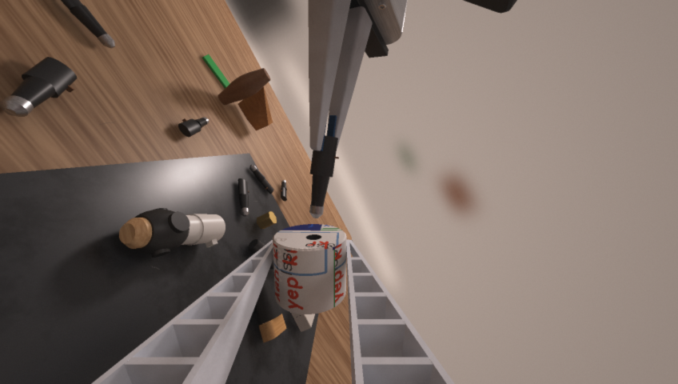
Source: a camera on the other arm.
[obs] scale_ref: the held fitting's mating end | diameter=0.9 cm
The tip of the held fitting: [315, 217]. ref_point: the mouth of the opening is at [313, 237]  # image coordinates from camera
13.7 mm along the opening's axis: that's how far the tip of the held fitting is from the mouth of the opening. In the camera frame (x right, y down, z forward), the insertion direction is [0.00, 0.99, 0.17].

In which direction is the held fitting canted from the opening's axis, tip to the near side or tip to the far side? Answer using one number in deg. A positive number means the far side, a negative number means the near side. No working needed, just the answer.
-4
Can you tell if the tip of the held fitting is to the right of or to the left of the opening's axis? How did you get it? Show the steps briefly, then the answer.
Tip at [315, 217], opening at [313, 237]
Gap along the axis ≈ 13.7 mm
Pushed straight in, it lands at [315, 237]
Its miss has a component of 2.0 px right
Scale that way ≈ 1.5 px/mm
Offset = 2.0 / 1.5 = 1.3 mm
Final answer: right
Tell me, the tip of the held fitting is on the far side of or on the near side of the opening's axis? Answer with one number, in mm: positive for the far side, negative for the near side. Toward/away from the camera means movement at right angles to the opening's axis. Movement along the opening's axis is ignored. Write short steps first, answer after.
Tip at [315, 217], opening at [313, 237]
Gap along the axis ≈ 13.7 mm
Pushed straight in, it lands at [315, 237]
Its miss has a component of 0.5 px to the near side
Scale that way ≈ 0.53 px/mm
Offset = 0.5 / 0.53 = 0.9 mm
Final answer: -0.9
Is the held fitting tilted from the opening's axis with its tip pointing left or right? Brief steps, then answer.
Tip at [315, 217]
50 mm back along its center line: [325, 141]
If it were straight, that would be at [314, 140]
The difference has a component of 11.6 px right
At about 1.58 px/mm, that's 11.6 / 1.58 = 7.3 mm
Its back end leans asin(7.3 / 50) = 8° that way, so its tip points left
Final answer: left
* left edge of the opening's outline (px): [306, 237]
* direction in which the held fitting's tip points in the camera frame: [-0.14, 0.99, 0.08]
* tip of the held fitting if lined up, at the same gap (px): [313, 217]
